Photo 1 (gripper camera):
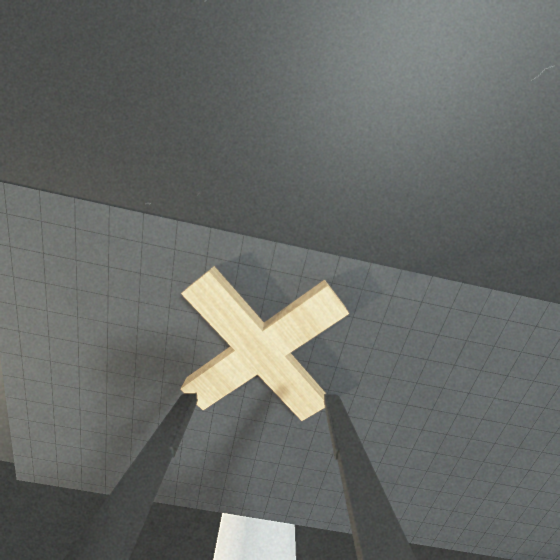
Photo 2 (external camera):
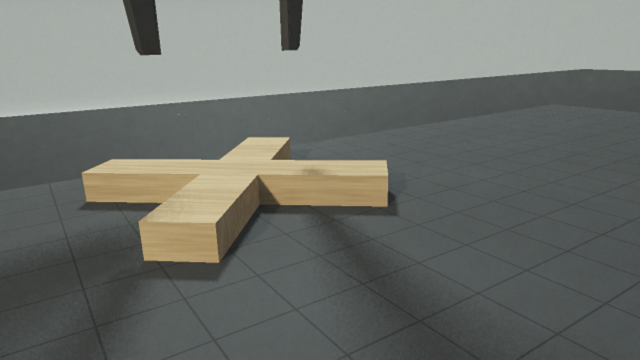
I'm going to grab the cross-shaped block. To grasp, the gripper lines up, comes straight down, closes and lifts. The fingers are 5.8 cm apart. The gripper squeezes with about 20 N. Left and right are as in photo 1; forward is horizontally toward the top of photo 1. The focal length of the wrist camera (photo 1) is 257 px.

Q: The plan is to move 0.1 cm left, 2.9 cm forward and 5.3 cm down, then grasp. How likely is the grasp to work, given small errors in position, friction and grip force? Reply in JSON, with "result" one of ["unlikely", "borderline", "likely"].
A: {"result": "unlikely"}

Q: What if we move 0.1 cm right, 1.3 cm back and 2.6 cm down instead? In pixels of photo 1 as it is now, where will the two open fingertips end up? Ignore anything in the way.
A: [215, 381] and [317, 382]

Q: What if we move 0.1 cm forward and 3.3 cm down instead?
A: [215, 353] and [315, 354]

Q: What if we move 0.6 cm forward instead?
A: [196, 385] and [324, 387]
